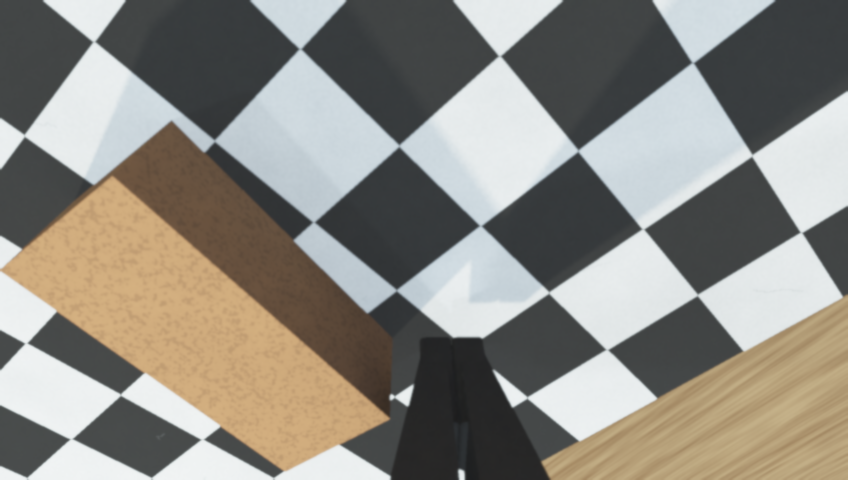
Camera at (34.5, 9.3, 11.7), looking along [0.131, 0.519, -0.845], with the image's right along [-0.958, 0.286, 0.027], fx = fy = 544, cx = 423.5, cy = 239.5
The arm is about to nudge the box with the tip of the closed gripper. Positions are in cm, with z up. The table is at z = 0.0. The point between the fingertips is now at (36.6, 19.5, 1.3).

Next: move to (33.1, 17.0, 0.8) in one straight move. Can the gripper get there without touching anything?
Yes.

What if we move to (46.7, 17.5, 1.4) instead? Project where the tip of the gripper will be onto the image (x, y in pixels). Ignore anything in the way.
(64, 398)
